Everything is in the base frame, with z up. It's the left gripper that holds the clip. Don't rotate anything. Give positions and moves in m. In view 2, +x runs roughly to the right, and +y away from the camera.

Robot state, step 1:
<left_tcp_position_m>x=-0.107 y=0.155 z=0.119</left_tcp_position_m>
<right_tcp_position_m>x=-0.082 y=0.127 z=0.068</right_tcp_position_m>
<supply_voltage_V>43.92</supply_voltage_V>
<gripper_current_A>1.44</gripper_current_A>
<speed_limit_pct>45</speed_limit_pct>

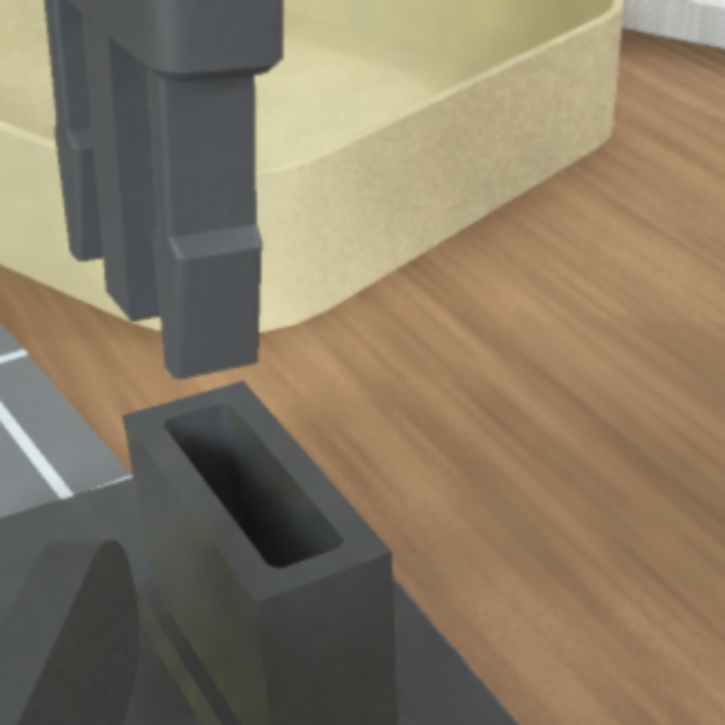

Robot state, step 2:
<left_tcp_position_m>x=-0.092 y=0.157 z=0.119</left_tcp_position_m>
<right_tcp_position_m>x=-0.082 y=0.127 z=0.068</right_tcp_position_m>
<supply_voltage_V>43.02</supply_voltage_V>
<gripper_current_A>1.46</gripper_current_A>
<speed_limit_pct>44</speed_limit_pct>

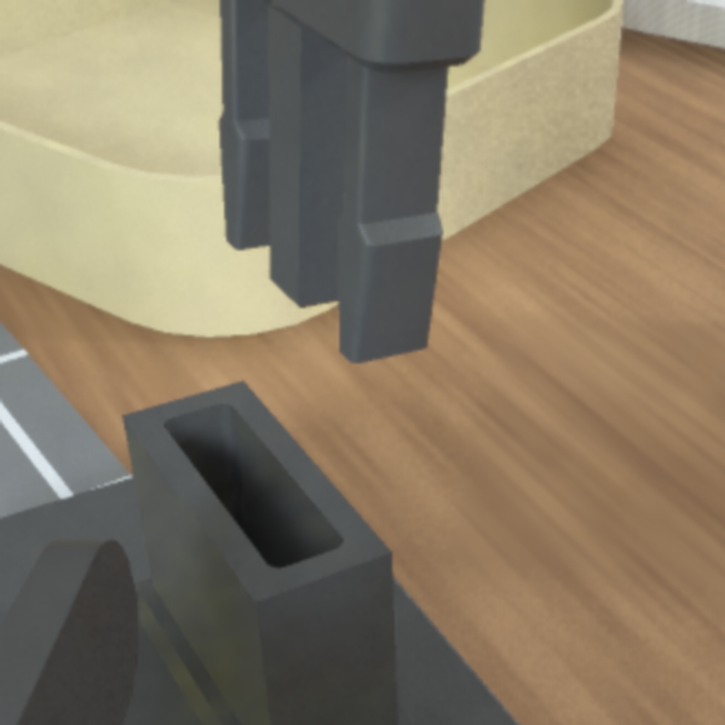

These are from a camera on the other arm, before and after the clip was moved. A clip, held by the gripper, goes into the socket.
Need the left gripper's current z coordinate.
0.119

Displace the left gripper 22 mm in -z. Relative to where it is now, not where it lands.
x=0.000 y=0.000 z=-0.022

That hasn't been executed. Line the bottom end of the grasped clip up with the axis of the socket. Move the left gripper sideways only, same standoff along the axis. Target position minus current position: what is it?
x=-0.010 y=0.006 z=0.000

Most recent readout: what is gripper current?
1.46 A
